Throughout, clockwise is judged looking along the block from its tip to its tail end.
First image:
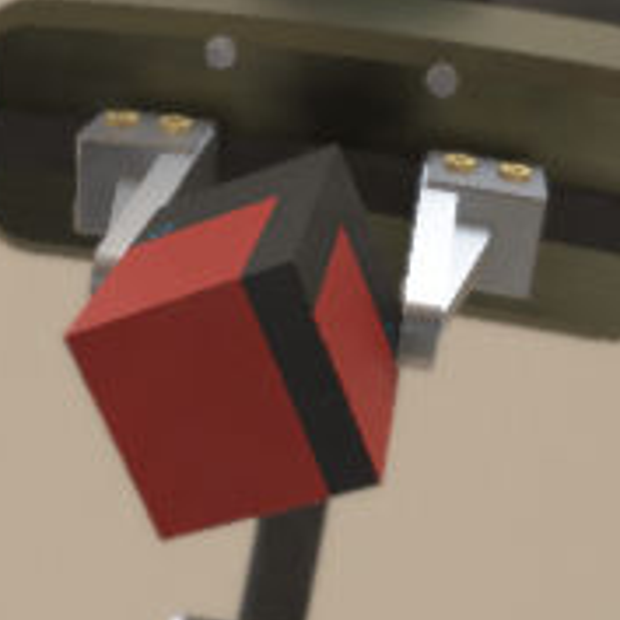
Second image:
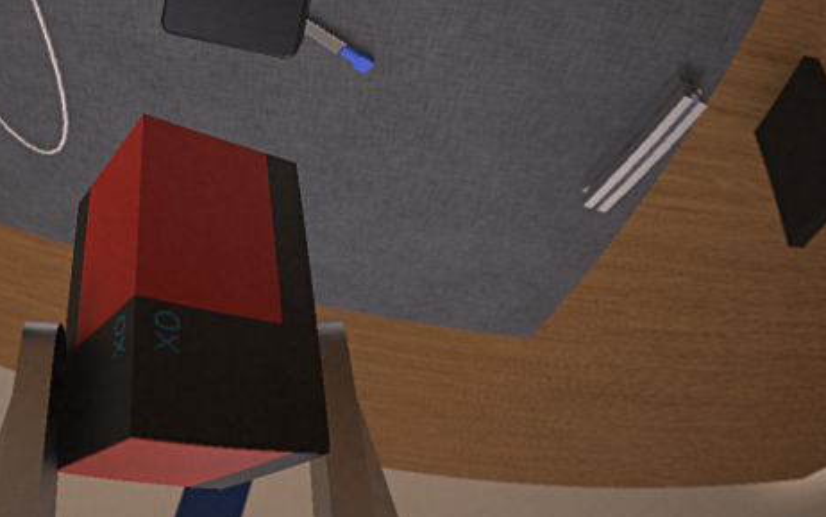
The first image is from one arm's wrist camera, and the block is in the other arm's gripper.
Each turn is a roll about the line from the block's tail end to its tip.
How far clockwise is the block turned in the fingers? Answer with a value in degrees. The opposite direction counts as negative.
-27
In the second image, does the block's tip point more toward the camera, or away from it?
away
